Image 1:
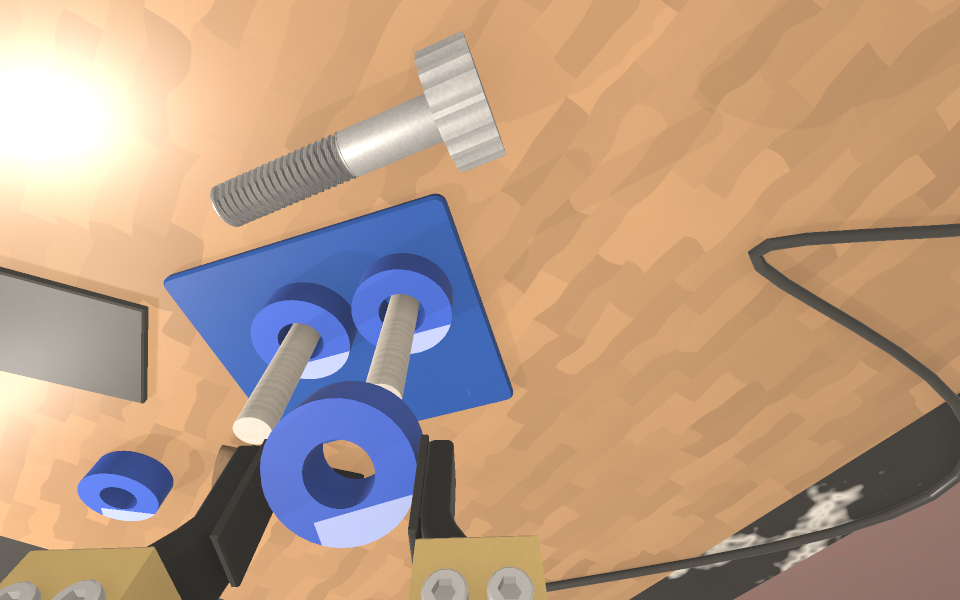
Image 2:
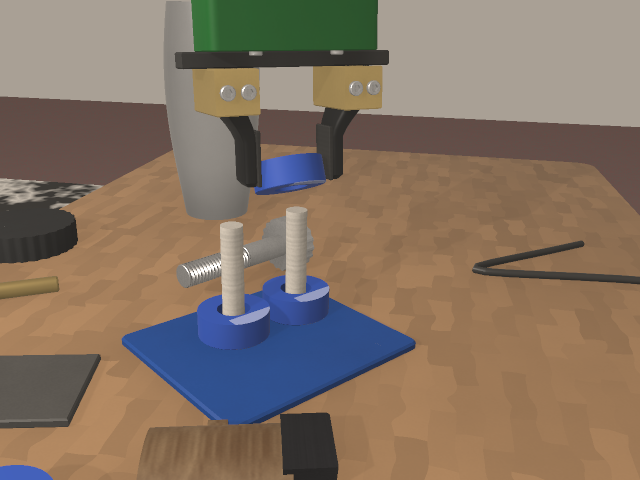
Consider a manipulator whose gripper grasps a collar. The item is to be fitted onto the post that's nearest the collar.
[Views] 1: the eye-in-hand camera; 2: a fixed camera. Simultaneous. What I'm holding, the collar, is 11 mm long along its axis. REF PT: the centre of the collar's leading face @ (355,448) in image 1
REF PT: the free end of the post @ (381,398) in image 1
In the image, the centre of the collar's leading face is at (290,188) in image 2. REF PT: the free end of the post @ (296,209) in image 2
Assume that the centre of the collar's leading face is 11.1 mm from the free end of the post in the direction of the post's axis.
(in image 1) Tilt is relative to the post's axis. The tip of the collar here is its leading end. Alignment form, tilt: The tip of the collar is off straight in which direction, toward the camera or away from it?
The tip is off straight by 22.6° away from the camera.

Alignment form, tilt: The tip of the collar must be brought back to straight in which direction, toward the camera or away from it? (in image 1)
The tip must be brought back 22.6° toward the camera.

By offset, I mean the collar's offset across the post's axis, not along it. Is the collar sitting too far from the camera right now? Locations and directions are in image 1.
Yes

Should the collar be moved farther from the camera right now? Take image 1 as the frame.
No

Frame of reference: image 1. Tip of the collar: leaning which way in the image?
Right
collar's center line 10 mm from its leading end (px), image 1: (340,470)
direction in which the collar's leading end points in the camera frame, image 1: [0.01, -0.12, 0.99]
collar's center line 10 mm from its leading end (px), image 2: (286,164)
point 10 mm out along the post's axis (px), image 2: (296,187)
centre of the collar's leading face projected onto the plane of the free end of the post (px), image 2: (290,213)
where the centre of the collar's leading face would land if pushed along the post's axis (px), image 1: (365,411)
